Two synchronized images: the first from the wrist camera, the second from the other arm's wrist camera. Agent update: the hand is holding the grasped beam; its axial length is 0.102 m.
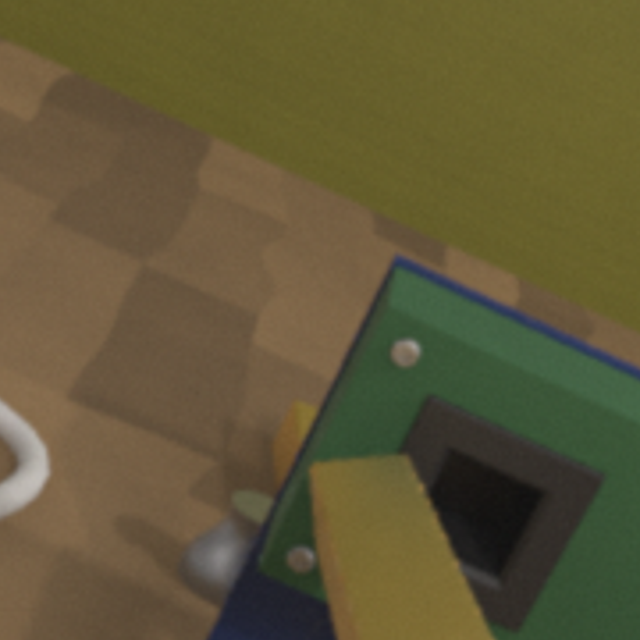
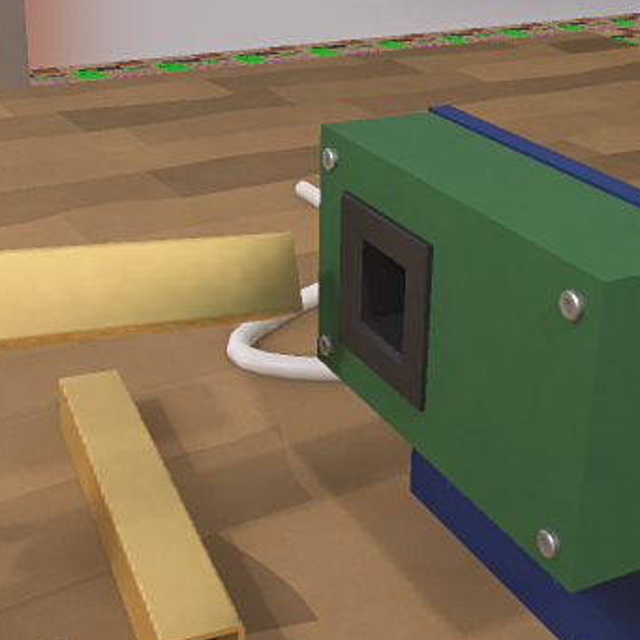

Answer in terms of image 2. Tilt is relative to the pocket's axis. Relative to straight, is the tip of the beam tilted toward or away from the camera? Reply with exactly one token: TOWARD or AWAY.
AWAY
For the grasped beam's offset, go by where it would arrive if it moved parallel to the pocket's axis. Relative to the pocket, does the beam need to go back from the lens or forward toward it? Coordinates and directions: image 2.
Forward toward the lens, 16.8 mm.
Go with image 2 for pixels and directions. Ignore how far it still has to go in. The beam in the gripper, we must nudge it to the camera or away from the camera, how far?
To the camera, 16.8 mm.
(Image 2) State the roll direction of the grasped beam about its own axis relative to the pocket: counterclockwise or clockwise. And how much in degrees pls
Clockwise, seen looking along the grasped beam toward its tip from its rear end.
counterclockwise, 28.7 degrees
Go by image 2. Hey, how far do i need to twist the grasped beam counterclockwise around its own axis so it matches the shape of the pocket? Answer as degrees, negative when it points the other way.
-28.7
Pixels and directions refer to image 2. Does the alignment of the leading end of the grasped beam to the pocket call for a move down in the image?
yes
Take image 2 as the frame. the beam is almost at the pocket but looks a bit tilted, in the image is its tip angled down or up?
its tip is angled down.
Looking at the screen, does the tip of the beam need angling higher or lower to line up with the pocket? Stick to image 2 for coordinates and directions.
Higher
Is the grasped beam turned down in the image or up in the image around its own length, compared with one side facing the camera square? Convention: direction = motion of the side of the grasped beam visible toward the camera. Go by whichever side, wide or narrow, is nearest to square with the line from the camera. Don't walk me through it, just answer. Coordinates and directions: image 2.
up
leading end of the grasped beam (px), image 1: [362, 505]
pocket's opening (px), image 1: [474, 519]
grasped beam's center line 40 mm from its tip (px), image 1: [397, 607]
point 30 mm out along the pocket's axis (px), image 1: [474, 604]
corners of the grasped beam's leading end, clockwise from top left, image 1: [309, 463], [409, 453], [415, 546], [317, 556]
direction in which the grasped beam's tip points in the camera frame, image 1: [-0.17, -0.15, 0.97]
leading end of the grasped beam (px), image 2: [276, 277]
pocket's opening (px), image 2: [377, 298]
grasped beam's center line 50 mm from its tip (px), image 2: [20, 300]
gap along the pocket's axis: 11.8 mm
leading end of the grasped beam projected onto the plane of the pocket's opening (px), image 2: [332, 267]
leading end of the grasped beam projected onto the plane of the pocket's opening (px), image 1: [367, 476]
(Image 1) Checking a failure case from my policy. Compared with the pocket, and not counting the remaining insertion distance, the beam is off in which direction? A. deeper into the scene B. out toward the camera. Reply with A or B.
B
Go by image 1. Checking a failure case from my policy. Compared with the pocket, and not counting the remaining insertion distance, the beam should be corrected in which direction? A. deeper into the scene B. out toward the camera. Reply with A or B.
A
